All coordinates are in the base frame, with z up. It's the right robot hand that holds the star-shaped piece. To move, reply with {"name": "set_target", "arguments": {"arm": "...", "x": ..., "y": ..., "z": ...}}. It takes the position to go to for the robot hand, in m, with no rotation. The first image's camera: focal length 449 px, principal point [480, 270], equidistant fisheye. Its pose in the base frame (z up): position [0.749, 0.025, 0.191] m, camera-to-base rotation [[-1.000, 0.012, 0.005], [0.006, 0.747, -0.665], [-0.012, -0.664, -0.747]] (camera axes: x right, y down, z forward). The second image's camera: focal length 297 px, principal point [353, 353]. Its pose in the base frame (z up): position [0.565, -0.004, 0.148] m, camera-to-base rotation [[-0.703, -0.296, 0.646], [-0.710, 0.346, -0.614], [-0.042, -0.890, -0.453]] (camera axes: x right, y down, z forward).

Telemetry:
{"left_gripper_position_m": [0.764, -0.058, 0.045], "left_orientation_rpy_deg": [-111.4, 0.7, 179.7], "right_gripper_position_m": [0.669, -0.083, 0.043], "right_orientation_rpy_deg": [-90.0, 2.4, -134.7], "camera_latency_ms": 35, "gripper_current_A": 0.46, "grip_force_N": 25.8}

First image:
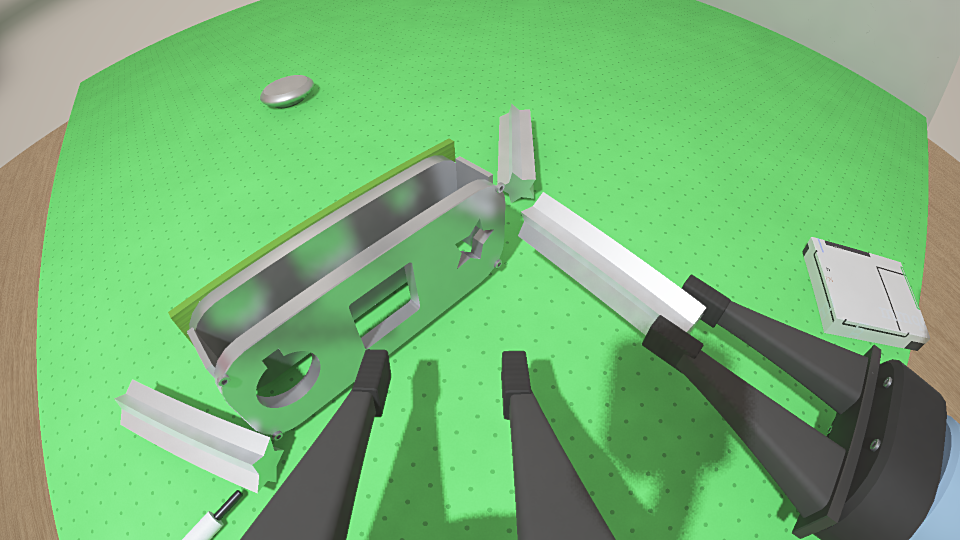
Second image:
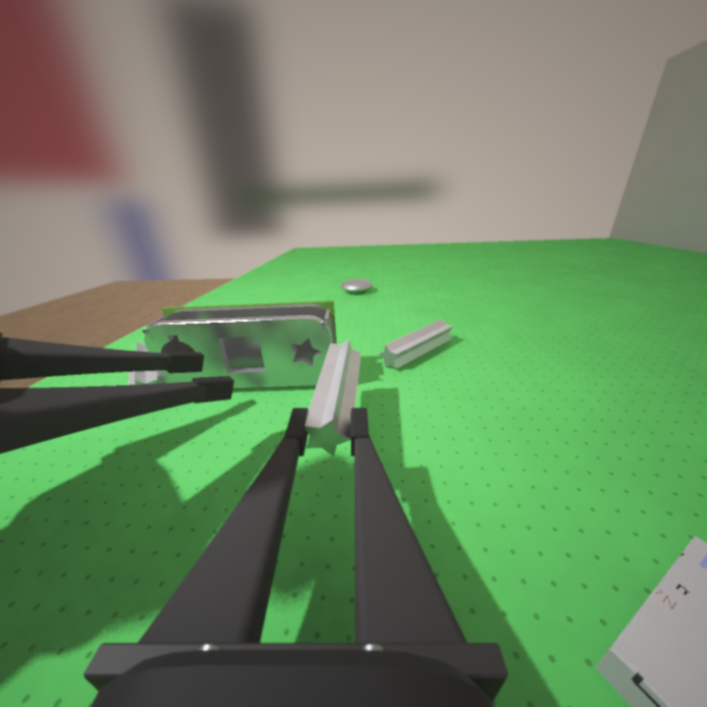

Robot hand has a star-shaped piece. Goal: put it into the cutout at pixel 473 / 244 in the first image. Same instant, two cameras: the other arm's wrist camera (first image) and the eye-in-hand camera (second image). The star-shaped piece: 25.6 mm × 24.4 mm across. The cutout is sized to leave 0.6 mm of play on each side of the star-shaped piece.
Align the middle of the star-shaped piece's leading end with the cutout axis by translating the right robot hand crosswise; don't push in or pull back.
{"name": "set_target", "arguments": {"arm": "right", "x": 0.692, "y": -0.059, "z": 0.039}}
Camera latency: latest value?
35 ms
